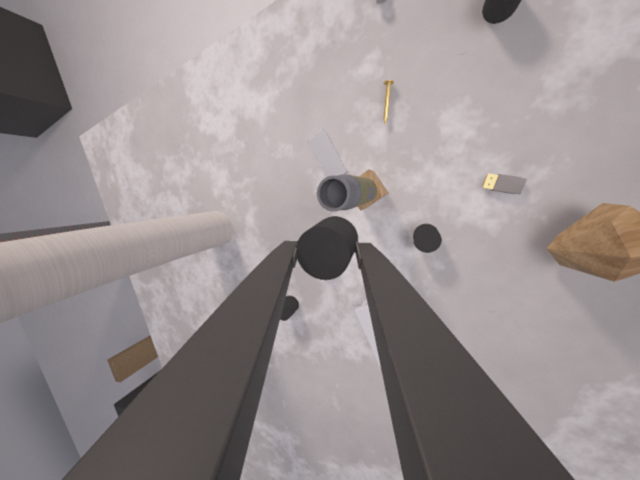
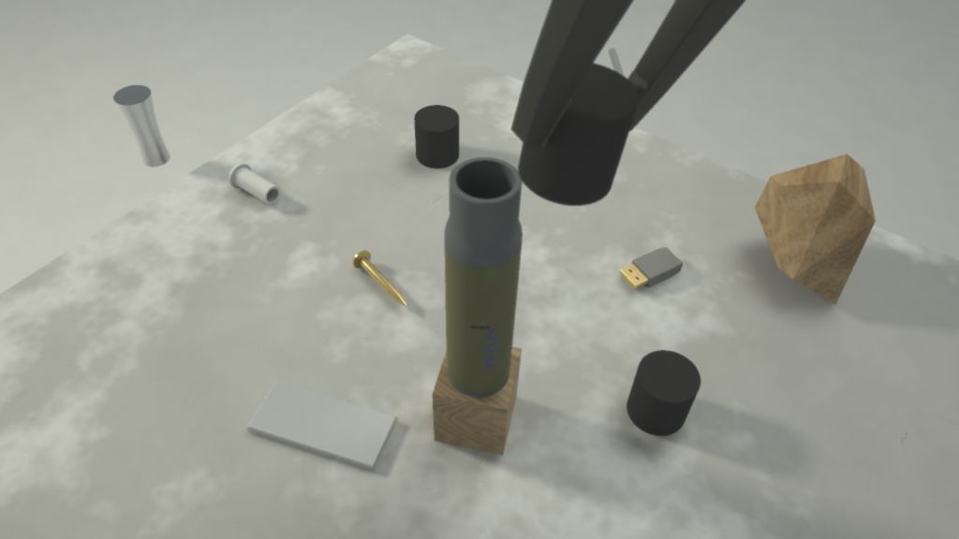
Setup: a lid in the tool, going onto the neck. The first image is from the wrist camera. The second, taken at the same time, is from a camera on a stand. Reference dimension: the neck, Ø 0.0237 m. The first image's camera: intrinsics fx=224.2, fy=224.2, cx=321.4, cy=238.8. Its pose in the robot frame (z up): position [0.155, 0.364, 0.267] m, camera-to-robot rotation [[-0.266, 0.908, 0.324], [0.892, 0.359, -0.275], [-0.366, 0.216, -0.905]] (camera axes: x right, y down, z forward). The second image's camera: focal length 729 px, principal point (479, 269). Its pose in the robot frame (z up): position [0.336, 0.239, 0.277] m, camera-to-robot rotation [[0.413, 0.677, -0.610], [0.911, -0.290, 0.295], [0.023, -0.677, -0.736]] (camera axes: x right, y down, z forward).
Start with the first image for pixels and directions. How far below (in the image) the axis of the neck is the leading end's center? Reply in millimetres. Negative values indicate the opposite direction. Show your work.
Leading end at (335, 238), neck at (332, 193)
Gap along the axis ≈ 15.1 mm
Pushed straight on, it lands at (342, 233)
Its miss has a component of 40.9 px toward the bottom of the picture
Scale that way ≈ 1.5 px/mm
Offset = 40.9 / 1.5 = 27.3 mm
Answer: 27.3
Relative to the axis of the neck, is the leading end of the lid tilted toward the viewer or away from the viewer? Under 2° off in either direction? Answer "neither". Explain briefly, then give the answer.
Leading end at (335, 238)
20 mm back along its center line: (327, 248)
If it were straight, that would be at (324, 246)
The difference has a component of 1.8 px toward the viewer
At about 1.71 px/mm, that's 1.8 / 1.71 = 1.1 mm
Its rear end leans asin(1.1 / 20) = 3° that way, so its leading end points away from the viewer
Answer: Away
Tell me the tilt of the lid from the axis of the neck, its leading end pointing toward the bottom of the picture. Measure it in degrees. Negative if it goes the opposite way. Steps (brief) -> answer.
Leading end at (335, 238)
20 mm back along its center line: (327, 248)
If it were straight, that would be at (324, 246)
The difference has a component of 2.8 px toward the bottom of the picture
At about 1.86 px/mm, that's 2.8 / 1.86 = 1.5 mm
Its rear end leans asin(1.5 / 20) = 4° that way, so its leading end points toward the top of the picture
Answer: -4
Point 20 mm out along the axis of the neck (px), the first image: (321, 194)
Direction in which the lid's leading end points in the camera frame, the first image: [0.29, -0.27, 0.92]
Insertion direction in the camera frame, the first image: [0.37, -0.22, 0.91]
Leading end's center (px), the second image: (565, 174)
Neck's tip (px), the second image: (485, 179)
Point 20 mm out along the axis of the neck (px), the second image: (487, 128)
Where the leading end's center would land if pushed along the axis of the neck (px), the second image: (559, 212)
